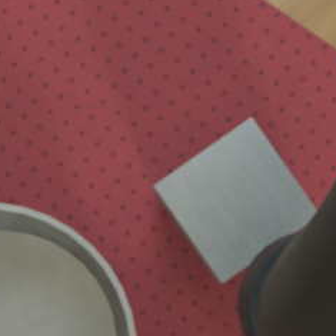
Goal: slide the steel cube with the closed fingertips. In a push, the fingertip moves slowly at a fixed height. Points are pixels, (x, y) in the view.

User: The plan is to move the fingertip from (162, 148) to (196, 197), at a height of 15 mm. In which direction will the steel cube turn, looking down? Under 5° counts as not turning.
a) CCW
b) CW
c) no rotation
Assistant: a
